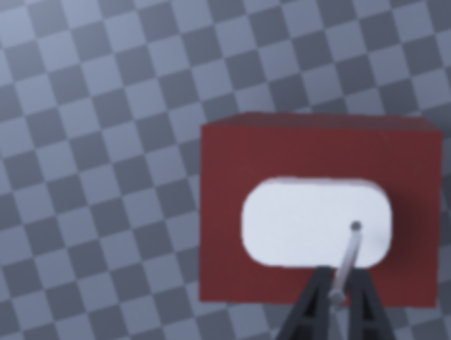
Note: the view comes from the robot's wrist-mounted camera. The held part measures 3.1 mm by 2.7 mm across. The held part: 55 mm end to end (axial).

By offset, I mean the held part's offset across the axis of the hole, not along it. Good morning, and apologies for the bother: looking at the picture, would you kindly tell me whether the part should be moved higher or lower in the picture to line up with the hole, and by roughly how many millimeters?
Higher, by 1 mm
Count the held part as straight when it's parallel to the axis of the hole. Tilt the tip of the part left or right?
Left
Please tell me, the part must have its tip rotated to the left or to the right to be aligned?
To the left.
